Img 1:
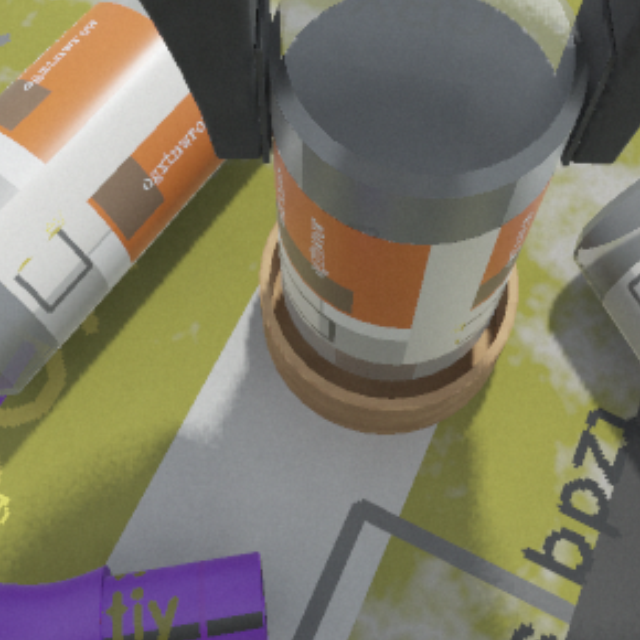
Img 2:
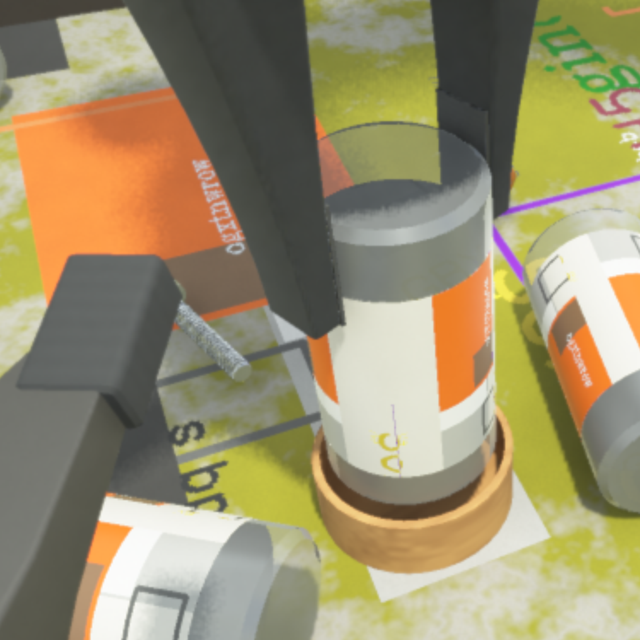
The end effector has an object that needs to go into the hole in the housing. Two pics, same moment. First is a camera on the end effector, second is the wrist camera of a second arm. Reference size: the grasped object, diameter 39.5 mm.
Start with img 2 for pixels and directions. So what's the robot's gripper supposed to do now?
It's lined up and straight, so push it straight in.
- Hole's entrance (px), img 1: [389, 276]
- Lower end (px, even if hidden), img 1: [390, 274]
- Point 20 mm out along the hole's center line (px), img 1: [397, 233]
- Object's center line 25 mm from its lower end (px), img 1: [399, 219]
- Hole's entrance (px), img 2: [413, 445]
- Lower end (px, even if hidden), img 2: [413, 442]
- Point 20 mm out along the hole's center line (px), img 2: [407, 388]
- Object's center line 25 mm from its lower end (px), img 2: [406, 369]
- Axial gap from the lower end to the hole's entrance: 1.1 mm
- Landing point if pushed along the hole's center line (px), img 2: [413, 445]
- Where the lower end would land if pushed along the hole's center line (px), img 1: [389, 276]

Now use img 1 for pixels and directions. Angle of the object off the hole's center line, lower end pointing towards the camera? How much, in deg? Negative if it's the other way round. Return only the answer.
0

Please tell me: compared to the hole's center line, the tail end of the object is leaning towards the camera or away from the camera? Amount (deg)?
0°
